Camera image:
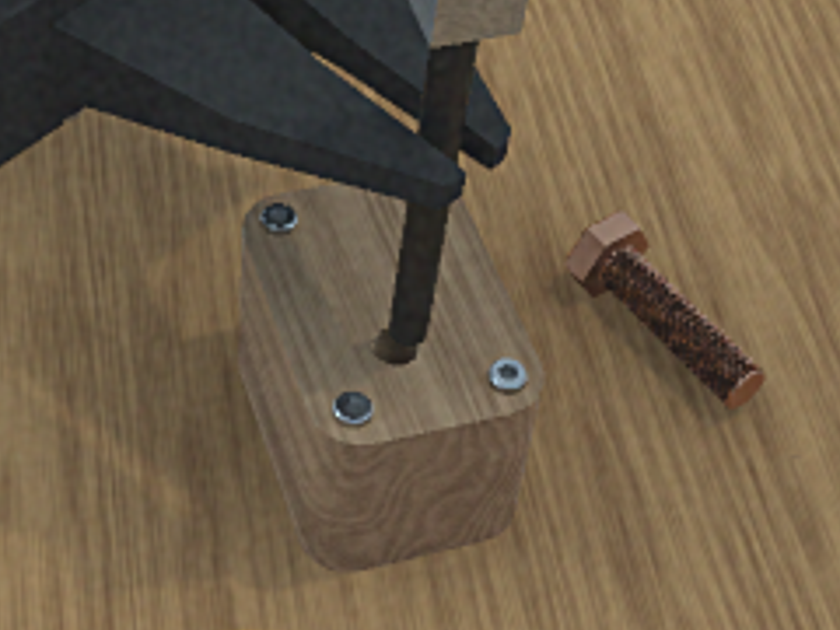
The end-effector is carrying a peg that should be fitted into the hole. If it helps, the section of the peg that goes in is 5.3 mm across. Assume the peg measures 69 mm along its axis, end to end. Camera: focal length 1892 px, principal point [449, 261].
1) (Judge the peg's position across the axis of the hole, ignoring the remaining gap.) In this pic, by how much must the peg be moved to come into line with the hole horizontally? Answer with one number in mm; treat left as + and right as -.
+1.3 mm

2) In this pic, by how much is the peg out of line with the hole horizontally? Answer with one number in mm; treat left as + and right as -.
-1.3 mm

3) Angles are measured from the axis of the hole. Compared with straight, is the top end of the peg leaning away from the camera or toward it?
Toward

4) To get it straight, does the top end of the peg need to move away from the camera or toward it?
Away

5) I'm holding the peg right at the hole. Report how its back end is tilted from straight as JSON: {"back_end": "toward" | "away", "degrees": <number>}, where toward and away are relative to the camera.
{"back_end": "toward", "degrees": 3.6}
